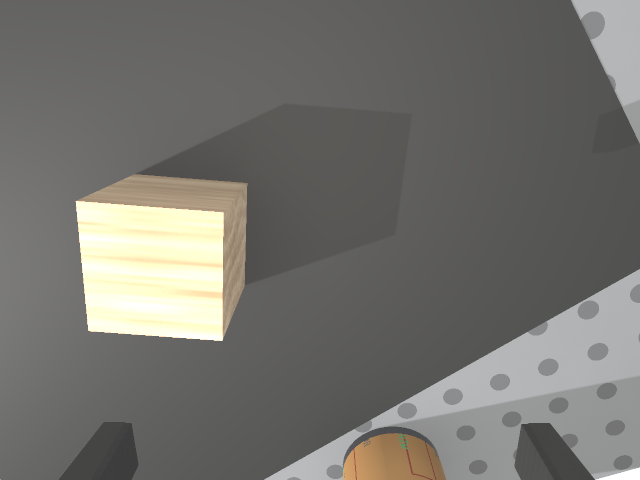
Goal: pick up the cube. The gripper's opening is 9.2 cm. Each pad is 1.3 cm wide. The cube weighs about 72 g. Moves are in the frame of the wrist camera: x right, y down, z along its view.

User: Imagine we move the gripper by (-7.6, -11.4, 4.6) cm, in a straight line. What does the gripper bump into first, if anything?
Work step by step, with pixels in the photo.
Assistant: Path of the gripper's tip: (325, 444) to (102, 51)
Height above the table: 10.8 cm to 2.9 cm
Nothing is in the way.
Answer: Nothing

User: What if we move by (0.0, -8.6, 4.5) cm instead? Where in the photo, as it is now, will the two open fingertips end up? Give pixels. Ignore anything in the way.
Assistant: (188, 132) and (459, 130)
